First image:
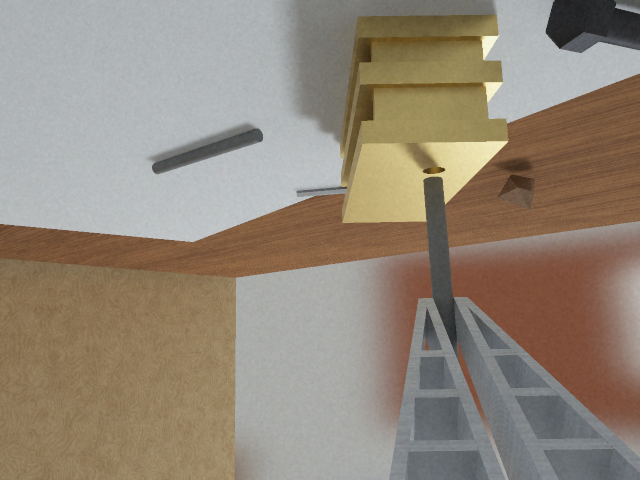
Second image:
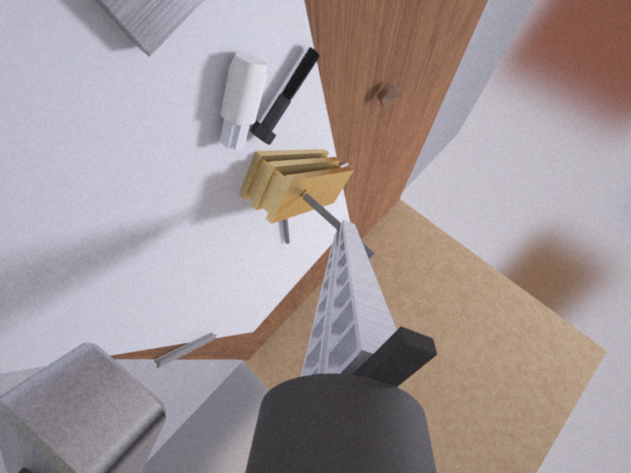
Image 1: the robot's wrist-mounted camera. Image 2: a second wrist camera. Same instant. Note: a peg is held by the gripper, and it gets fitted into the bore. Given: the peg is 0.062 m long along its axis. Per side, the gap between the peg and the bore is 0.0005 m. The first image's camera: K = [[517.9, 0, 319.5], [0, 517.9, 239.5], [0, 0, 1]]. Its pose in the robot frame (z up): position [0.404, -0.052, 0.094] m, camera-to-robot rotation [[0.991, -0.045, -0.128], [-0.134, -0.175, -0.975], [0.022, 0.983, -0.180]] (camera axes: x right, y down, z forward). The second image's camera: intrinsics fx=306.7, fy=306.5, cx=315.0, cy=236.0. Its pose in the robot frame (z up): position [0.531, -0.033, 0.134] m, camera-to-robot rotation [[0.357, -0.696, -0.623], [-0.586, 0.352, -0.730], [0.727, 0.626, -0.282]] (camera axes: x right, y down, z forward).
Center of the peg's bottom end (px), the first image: (432, 180)
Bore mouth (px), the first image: (434, 170)
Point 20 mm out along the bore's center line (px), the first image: (438, 241)
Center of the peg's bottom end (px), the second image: (305, 196)
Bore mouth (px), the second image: (303, 193)
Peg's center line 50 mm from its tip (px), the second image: (358, 243)
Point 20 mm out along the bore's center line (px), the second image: (324, 210)
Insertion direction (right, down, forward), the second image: [-0.73, -0.63, 0.28]
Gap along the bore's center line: 2.8 mm
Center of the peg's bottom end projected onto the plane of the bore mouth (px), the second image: (302, 193)
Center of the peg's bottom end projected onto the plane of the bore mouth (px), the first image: (432, 170)
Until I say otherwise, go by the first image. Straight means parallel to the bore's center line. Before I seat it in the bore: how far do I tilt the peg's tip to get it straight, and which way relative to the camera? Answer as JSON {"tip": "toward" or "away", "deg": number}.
{"tip": "toward", "deg": 5}
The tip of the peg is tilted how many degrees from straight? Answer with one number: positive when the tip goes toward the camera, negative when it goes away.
-5°
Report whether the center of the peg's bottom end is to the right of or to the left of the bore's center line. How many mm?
Left, 0.5 mm
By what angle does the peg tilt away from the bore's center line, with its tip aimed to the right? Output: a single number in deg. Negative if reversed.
-1
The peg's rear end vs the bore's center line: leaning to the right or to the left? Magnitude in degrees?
Right, 1°
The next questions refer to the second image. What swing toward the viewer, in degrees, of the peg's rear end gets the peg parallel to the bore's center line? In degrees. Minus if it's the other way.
-4
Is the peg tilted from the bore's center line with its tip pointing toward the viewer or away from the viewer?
Away
